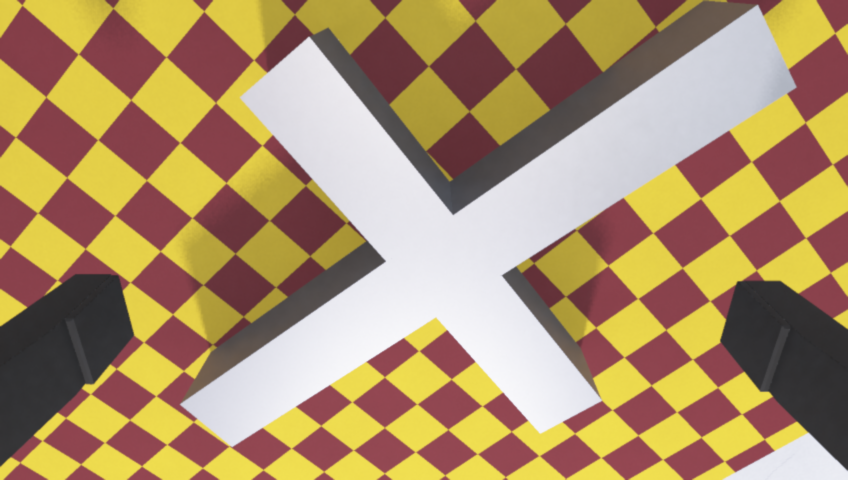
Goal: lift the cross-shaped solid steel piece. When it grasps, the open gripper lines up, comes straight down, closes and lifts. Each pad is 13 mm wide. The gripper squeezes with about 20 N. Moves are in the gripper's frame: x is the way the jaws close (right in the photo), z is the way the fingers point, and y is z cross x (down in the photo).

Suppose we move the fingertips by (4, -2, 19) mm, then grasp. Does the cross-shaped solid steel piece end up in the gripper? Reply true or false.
true

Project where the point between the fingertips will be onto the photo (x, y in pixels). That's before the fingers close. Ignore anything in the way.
(445, 249)

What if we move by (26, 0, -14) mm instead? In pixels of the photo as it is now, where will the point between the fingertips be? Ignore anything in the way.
(588, 358)

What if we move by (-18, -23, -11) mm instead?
(300, 213)

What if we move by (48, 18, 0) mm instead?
(675, 389)

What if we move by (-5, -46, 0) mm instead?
(393, 36)
